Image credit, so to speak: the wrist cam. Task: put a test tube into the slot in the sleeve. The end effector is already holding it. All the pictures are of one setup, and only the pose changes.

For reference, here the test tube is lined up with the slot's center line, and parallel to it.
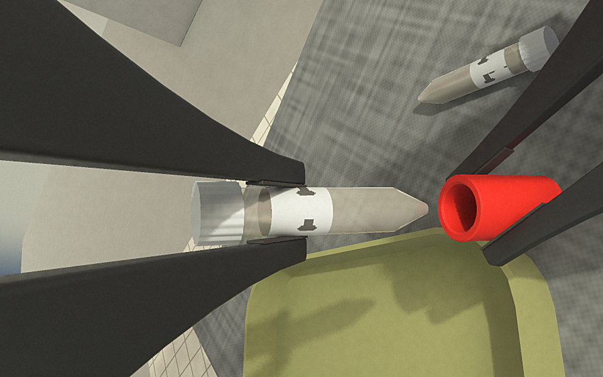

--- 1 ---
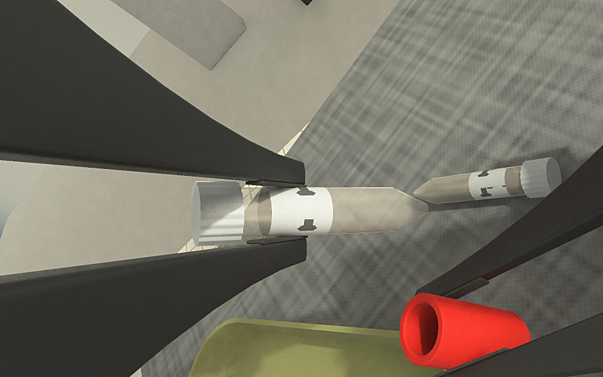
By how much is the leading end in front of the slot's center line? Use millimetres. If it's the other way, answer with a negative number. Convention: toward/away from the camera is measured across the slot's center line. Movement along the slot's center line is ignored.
-1
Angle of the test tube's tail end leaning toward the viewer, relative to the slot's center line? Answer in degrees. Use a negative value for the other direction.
0
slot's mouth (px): (419, 328)
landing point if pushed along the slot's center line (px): (440, 213)
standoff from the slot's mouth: 5 mm

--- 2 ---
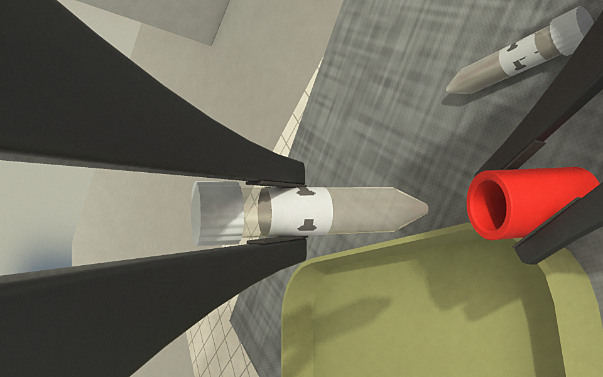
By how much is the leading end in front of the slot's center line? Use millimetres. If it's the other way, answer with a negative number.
-5
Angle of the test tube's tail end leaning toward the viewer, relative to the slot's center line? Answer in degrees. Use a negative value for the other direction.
5
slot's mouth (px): (487, 205)
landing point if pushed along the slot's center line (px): (474, 205)
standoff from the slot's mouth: 16 mm

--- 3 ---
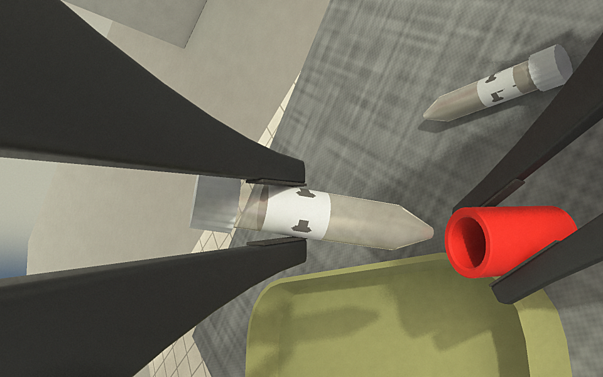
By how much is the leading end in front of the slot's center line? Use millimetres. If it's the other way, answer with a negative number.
-2
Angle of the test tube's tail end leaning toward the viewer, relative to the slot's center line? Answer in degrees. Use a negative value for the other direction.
-5
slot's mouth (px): (465, 242)
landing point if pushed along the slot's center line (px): (461, 231)
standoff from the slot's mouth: 10 mm

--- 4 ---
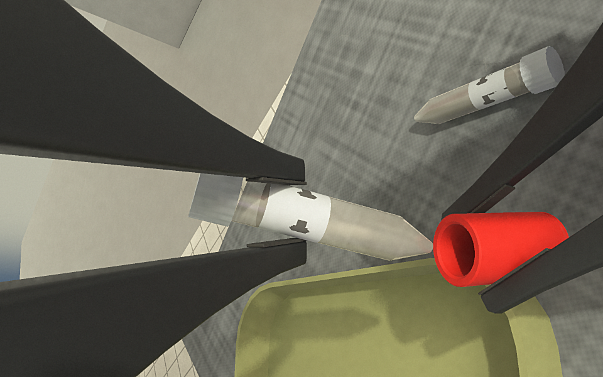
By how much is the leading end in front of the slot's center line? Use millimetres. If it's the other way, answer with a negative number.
-3
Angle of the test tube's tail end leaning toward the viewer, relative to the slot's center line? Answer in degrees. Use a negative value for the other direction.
-5
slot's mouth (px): (454, 250)
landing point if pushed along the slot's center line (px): (447, 246)
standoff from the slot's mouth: 6 mm

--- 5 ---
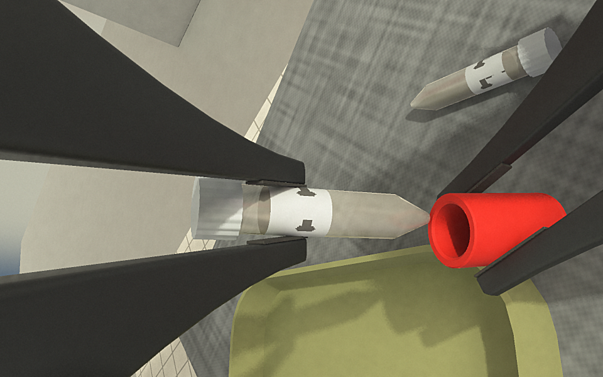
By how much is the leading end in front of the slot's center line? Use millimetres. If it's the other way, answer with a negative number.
-9
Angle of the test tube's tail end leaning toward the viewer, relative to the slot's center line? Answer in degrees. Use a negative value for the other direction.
-1
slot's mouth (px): (449, 230)
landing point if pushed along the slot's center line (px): (427, 218)
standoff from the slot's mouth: 0 mm

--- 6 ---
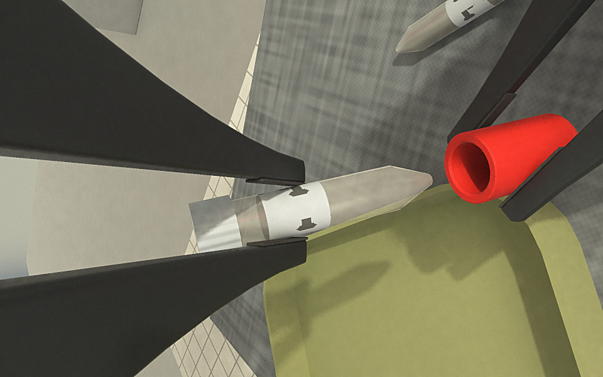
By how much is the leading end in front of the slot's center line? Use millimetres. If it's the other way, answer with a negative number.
-6
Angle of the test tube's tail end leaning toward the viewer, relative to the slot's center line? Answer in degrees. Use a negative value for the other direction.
-7
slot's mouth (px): (468, 168)
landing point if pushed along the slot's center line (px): (454, 172)
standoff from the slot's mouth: 8 mm
